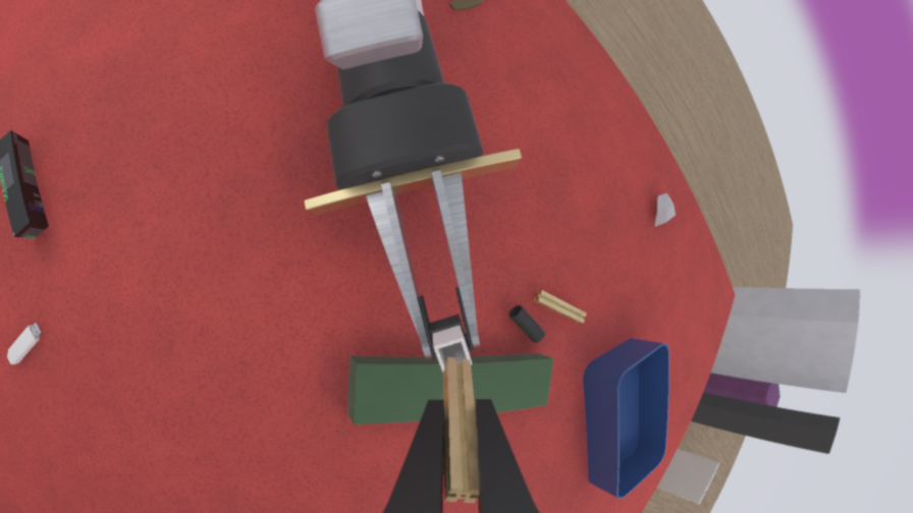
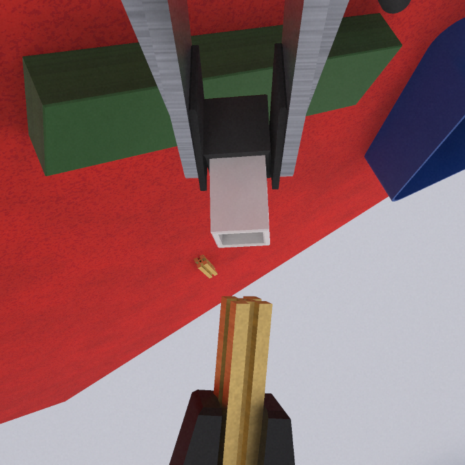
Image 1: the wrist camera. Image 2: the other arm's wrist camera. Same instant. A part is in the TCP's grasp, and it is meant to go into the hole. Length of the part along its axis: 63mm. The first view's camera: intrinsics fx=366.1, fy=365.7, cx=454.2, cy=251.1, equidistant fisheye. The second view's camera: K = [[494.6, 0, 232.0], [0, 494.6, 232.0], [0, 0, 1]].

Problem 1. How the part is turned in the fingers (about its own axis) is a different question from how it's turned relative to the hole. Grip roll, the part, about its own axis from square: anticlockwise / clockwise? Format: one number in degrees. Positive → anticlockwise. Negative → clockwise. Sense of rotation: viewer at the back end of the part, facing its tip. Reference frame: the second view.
-13

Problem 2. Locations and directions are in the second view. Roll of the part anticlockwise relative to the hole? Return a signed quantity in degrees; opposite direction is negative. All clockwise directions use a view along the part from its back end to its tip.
-29

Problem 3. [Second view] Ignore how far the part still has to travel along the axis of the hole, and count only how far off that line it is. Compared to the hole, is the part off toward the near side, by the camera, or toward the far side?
Toward the near side, 1.4 mm.

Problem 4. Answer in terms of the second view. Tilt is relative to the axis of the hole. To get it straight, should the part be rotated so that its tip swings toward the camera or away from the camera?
Away from the camera

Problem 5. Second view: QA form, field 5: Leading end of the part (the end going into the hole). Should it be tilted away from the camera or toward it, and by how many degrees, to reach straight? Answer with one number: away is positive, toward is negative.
19°

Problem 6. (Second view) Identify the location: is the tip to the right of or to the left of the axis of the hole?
right

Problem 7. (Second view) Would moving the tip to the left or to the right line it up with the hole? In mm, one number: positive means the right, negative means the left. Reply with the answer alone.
-0.7

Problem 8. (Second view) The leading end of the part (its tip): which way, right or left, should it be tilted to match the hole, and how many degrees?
Left, 7°

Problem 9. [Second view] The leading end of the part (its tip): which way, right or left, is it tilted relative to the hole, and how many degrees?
Right, 7°
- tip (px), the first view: (456, 366)
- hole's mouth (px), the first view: (453, 356)
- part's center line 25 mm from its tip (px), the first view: (458, 409)
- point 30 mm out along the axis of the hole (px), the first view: (458, 382)
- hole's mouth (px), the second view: (241, 239)
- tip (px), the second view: (246, 299)
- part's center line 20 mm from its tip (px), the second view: (240, 375)
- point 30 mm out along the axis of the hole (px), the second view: (245, 353)
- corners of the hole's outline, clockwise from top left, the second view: (217, 234), (262, 232), (264, 244), (222, 246)
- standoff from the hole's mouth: 16.6 mm
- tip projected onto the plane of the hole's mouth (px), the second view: (244, 238)
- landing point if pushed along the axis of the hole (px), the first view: (453, 353)

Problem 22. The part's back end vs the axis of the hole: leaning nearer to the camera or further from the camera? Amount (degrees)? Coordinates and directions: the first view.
20° further

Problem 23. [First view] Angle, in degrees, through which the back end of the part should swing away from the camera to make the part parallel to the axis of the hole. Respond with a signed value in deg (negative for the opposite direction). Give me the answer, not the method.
-20

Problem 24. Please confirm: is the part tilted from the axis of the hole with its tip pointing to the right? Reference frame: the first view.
yes

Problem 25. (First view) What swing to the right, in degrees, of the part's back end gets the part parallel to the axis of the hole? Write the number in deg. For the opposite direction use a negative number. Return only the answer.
+6
